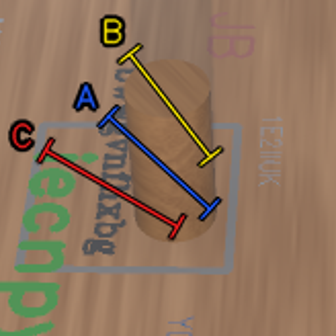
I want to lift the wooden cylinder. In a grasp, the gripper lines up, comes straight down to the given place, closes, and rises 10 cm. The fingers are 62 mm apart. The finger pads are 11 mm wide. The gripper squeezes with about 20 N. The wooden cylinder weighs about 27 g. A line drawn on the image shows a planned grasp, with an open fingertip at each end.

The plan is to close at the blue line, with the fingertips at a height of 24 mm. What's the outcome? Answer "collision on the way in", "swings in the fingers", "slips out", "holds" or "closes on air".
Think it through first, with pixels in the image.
Open fingertips: [108, 116] and [209, 209]
Way in: clear.
The fingers overlap it by 38 mm from their tips.
Width at the pads: 29 mm
Once gripped, the pads press on it head-on.
Weight: about 27 g
Center of mass: [171, 151], 3 mm horizontally from the middle of where it's gripped
The pads can hold that.
Answer: holds
